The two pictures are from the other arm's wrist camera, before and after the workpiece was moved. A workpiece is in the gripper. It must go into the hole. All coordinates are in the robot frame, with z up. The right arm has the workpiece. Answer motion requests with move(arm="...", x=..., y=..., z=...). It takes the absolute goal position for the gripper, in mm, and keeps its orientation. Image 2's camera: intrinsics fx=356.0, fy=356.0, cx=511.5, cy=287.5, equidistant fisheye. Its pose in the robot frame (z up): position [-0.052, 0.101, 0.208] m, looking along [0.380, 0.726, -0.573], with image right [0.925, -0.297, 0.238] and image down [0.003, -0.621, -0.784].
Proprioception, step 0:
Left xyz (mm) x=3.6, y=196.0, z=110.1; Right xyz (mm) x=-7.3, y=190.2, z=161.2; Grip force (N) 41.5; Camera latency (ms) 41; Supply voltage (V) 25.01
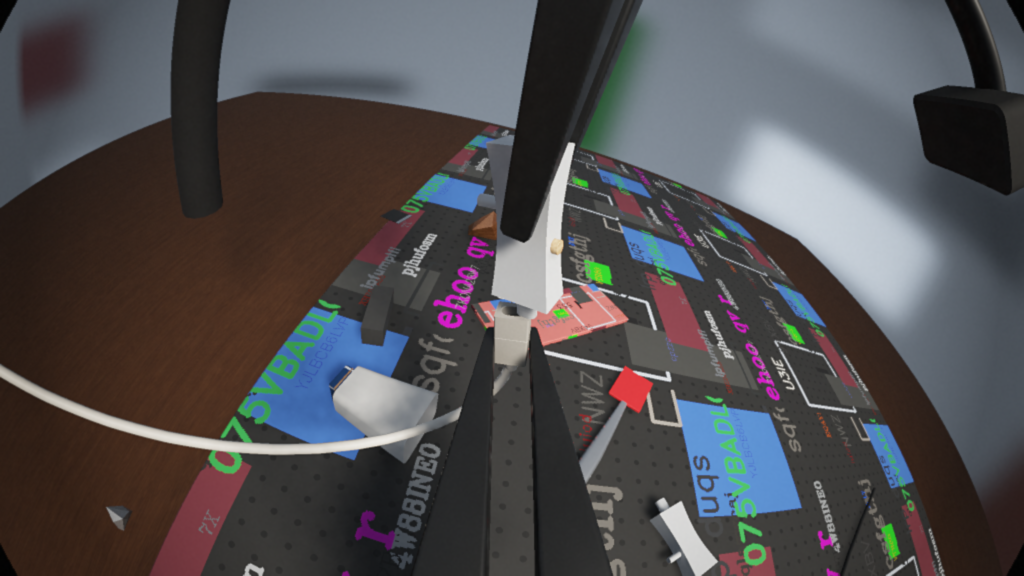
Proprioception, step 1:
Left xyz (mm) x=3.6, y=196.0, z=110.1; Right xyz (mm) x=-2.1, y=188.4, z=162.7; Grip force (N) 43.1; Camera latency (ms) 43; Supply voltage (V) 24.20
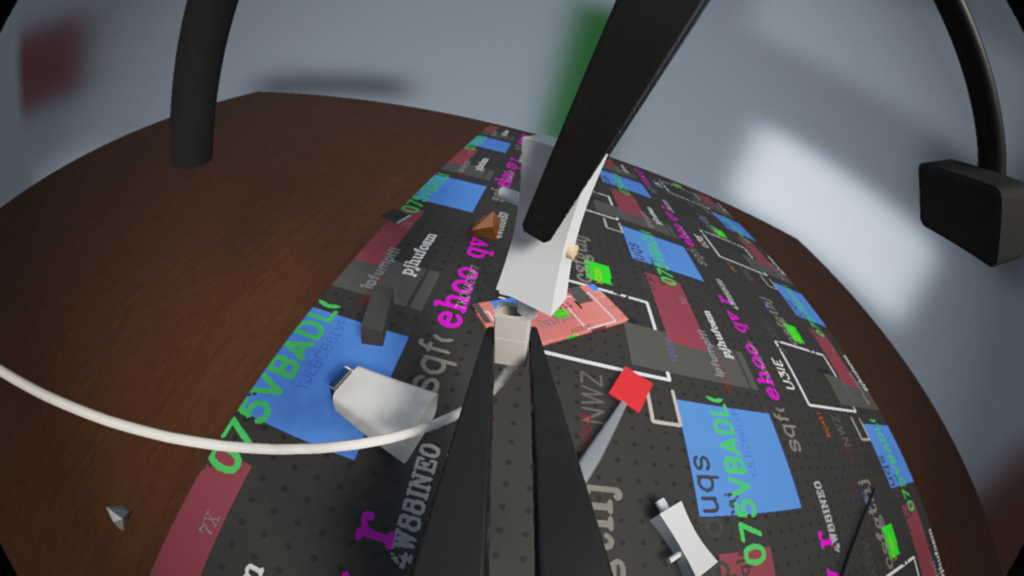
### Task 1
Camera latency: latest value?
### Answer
43 ms
